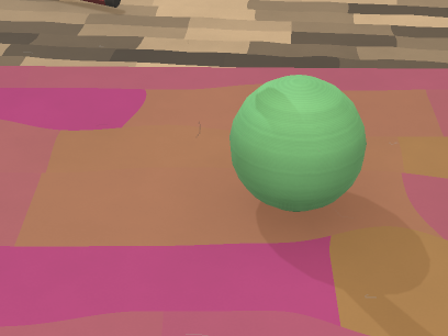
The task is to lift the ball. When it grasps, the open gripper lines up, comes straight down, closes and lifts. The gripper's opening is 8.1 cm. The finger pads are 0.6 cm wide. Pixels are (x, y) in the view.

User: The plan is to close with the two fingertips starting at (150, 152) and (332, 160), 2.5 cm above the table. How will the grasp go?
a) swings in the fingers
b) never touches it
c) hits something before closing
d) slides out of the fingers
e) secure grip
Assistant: c
